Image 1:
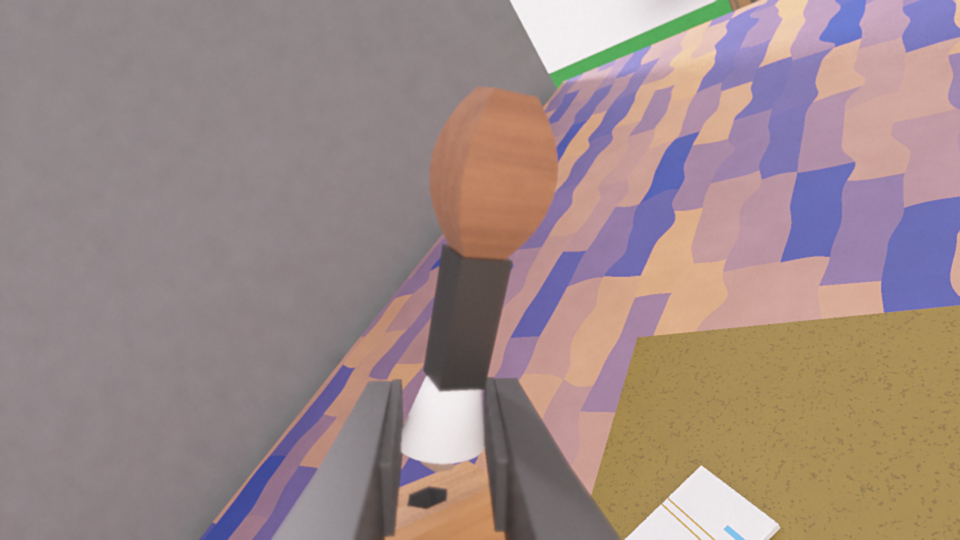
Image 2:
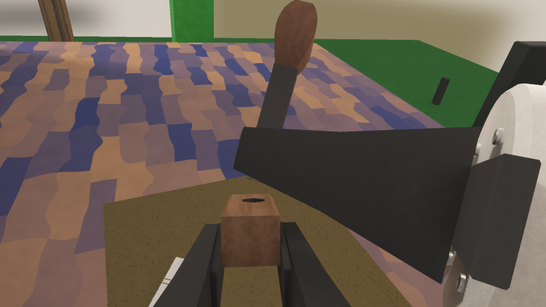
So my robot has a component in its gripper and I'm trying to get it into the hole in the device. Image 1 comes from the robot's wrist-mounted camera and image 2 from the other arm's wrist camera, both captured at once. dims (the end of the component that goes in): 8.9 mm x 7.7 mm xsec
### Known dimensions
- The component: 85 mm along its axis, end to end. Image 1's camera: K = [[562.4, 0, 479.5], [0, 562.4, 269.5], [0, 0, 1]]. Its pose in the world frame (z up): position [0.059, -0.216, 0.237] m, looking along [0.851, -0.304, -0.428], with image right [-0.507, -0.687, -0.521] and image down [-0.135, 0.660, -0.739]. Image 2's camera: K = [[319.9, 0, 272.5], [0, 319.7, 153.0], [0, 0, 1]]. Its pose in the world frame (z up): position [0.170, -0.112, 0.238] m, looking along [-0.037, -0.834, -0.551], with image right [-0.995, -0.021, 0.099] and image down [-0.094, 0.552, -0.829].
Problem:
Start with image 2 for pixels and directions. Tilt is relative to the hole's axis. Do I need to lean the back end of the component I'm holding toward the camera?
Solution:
Yes.
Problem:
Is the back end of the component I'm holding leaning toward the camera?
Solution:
No.
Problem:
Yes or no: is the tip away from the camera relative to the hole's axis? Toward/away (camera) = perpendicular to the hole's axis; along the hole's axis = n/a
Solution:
yes
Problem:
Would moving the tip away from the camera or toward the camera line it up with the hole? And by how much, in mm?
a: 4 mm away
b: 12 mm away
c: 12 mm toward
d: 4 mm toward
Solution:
d
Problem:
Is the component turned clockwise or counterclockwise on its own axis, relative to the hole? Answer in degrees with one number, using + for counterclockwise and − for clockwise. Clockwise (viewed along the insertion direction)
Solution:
-7
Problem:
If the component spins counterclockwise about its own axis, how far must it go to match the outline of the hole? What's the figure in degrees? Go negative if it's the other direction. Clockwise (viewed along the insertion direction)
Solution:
7
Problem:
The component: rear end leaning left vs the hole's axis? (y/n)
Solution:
no
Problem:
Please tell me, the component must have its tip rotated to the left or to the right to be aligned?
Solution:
To the right.
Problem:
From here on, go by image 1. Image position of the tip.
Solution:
(438, 461)
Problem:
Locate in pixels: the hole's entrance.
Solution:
(427, 497)
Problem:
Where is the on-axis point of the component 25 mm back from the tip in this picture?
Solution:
(456, 366)
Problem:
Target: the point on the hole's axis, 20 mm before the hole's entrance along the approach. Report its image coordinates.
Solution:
(415, 416)
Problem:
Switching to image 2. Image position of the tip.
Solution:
(254, 180)
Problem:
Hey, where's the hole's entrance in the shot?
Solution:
(253, 200)
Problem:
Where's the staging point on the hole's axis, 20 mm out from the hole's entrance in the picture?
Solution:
(253, 152)
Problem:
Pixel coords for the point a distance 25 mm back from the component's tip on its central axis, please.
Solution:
(270, 126)
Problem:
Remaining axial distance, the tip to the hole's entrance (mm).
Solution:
8 mm
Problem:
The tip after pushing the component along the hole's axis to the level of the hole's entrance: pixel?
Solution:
(255, 198)
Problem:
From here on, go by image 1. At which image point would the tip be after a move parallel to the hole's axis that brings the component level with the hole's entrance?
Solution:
(442, 492)
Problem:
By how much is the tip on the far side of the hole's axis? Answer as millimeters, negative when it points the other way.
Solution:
1
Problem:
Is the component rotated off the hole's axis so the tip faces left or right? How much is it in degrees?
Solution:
left, 16°
